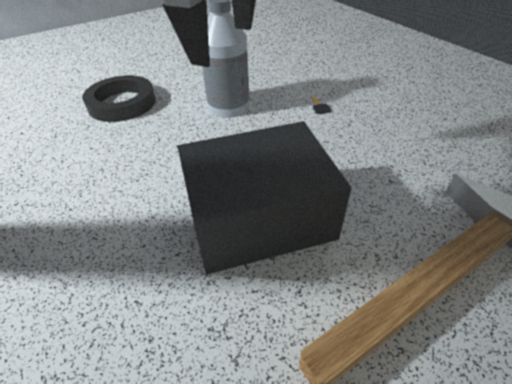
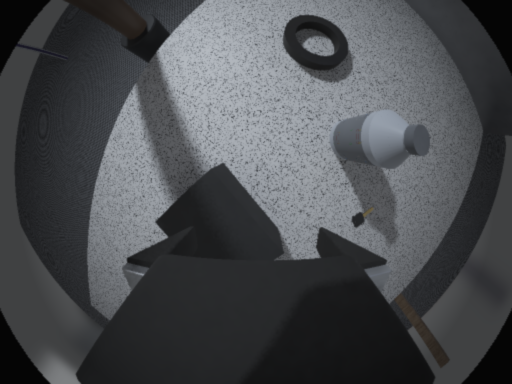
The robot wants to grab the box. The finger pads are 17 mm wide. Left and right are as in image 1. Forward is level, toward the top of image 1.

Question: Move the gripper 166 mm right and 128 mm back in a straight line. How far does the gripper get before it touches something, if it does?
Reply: All the way
